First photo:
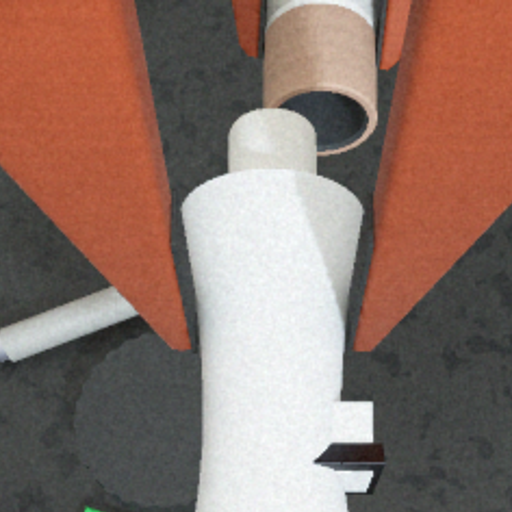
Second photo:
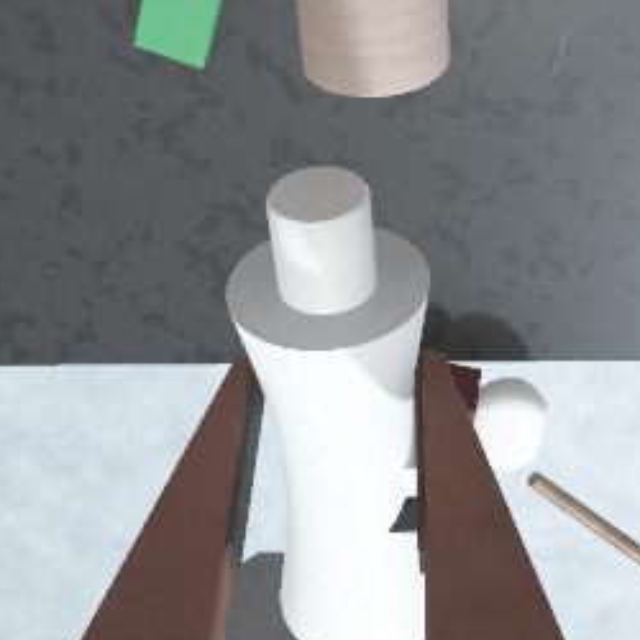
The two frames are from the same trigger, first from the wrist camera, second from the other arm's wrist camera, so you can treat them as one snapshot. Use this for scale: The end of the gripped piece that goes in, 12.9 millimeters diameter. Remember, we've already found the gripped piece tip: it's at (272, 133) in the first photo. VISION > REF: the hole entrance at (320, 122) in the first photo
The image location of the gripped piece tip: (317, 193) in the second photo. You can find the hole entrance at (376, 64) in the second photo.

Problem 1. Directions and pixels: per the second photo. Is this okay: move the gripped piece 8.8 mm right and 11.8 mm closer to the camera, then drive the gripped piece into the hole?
Not yet. That move goes the wrong way. Move the gripped piece 8.8 mm right and 11.8 mm farther from the camera. Then slide it straight in.
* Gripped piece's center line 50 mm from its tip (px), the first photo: (271, 457)
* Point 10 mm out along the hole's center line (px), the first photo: (320, 176)
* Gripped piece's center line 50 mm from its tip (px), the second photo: (350, 475)
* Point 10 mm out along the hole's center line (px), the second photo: (381, 133)
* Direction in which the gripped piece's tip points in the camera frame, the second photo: [-0.07, -0.84, -0.55]
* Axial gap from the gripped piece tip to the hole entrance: 11.1 mm
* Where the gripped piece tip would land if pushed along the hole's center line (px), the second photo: (308, 114)
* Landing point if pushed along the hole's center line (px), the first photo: (273, 69)
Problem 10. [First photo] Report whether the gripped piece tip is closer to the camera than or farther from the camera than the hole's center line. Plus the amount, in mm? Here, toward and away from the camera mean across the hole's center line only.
Closer, 12.8 mm
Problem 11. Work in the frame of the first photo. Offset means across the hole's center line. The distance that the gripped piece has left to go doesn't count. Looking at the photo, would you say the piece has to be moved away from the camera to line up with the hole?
Yes
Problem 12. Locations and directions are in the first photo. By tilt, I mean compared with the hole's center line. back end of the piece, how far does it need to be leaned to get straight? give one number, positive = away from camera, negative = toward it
-1.7°
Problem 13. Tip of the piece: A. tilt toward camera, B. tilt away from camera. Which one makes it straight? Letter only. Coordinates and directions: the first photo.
B
